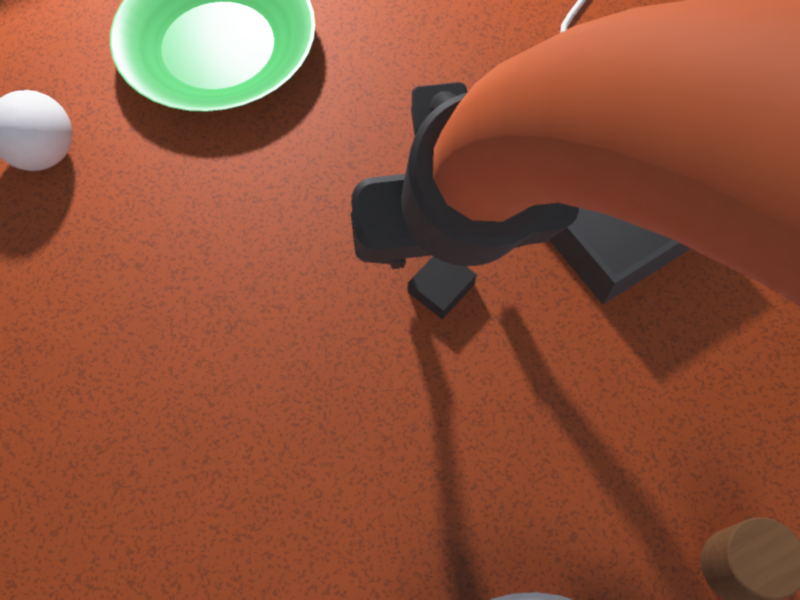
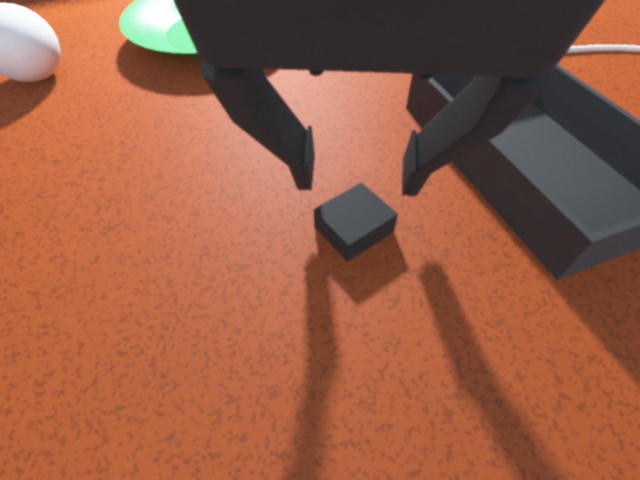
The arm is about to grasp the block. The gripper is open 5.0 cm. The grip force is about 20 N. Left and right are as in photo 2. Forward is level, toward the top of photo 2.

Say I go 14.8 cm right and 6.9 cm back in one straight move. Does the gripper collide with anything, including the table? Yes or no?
Yes
